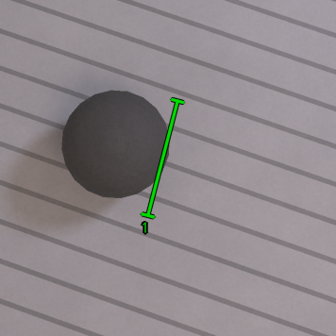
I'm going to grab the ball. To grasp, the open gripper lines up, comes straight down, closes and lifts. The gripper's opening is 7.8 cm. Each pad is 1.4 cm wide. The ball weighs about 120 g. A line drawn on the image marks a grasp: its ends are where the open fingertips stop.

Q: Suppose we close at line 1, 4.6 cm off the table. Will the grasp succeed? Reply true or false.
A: false
